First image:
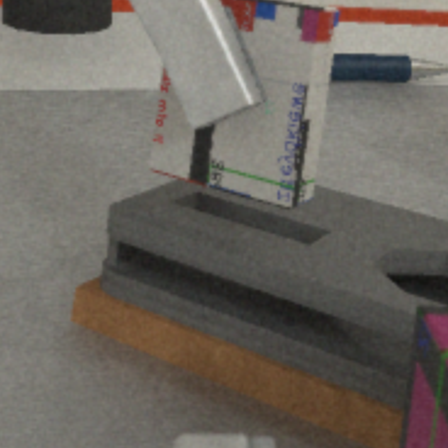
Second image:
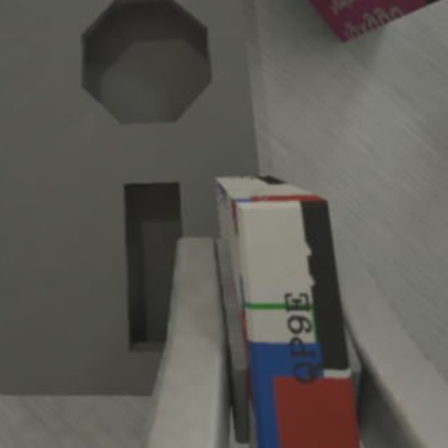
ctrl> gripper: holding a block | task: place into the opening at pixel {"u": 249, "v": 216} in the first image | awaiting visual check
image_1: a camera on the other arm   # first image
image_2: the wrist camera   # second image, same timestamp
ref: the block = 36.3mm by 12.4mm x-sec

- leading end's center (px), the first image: (228, 186)
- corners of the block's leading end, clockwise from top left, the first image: (152, 171), (175, 165), (307, 201), (288, 209)
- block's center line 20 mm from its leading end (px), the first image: (239, 102)
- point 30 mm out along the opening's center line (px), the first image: (264, 102)
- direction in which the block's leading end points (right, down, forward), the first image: [-0.12, 0.99, 0.08]
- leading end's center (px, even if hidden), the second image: (250, 262)
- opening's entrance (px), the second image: (155, 264)
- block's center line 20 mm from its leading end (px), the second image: (266, 291)
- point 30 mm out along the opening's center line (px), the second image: (151, 304)
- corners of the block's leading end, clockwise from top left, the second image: (218, 180), (267, 179), (285, 352), (233, 352)
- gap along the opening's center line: 12.9 mm
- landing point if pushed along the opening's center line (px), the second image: (241, 249)
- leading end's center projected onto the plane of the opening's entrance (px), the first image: (221, 239)
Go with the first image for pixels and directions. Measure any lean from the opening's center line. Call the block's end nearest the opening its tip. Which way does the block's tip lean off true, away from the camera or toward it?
Toward
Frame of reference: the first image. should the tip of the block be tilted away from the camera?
yes
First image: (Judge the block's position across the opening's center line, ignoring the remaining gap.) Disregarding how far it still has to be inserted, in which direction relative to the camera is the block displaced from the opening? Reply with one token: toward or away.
toward
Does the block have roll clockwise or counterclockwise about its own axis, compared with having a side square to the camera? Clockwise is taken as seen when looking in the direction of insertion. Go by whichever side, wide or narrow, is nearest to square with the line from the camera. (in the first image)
clockwise
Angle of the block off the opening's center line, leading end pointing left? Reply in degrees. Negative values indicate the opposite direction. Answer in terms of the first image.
0
